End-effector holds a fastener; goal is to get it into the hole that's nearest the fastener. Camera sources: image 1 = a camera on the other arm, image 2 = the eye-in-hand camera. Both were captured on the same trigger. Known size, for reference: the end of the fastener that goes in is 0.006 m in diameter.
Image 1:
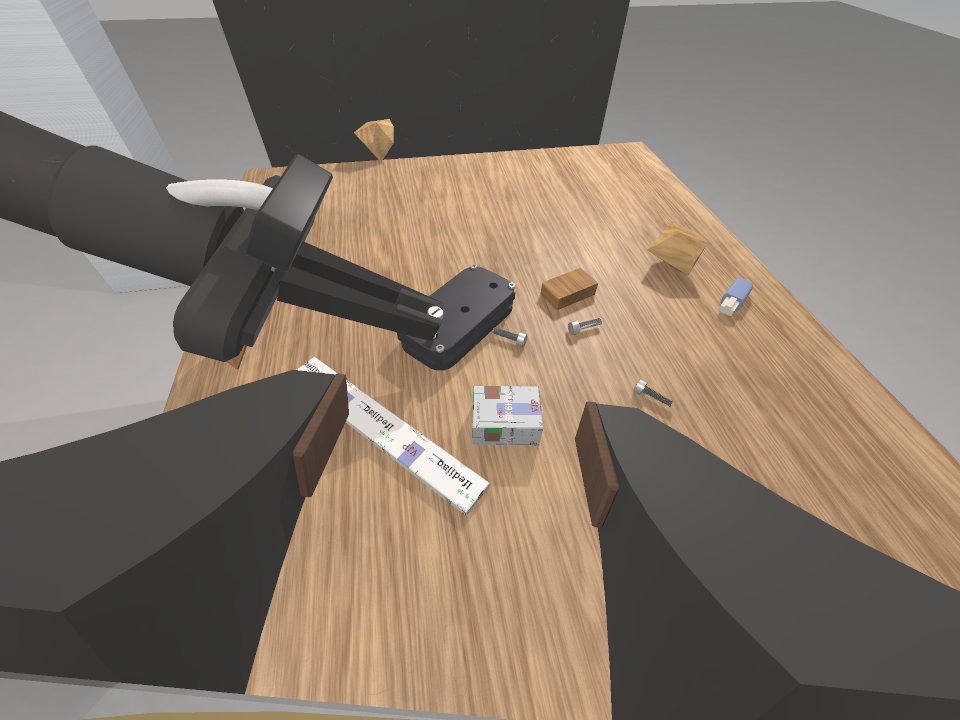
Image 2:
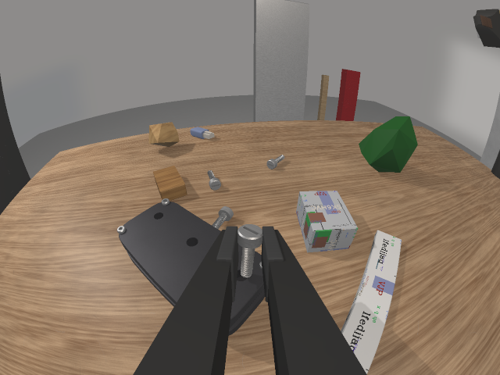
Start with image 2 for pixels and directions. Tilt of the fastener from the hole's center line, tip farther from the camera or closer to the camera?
Closer

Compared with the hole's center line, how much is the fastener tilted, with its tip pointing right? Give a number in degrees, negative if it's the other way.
-5

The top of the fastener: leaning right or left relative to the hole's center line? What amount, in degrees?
Right, 5°
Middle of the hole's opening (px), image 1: (433, 336)
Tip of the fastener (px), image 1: (431, 336)
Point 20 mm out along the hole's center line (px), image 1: (431, 317)
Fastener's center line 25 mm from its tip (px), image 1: (435, 314)
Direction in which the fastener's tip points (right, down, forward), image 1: [-0.18, 0.57, 0.80]
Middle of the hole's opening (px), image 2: (241, 275)
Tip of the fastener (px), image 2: (246, 273)
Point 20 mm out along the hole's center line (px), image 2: (239, 252)
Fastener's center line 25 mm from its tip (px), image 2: (250, 235)
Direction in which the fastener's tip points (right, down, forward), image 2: [-0.08, 0.91, 0.41]
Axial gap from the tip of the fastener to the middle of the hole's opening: 2.7 mm
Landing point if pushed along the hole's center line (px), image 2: (246, 276)
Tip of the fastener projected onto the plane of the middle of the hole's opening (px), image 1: (432, 338)

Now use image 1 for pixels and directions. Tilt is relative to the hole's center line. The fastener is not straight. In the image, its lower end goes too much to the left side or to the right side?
left

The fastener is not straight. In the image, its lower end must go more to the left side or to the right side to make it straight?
right
